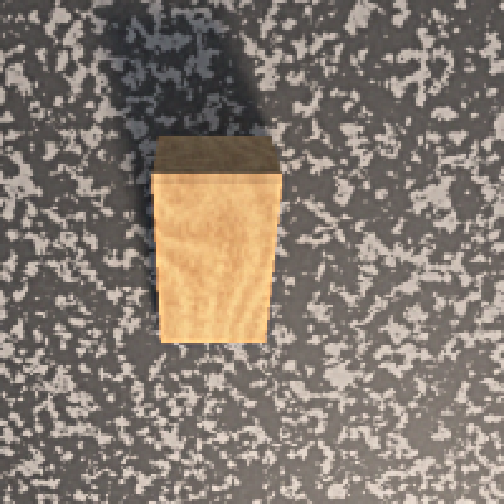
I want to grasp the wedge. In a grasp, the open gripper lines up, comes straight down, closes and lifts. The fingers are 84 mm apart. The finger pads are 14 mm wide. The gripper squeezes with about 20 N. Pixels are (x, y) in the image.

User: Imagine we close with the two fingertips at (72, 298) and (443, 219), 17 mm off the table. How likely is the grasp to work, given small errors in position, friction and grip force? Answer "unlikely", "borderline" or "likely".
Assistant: borderline
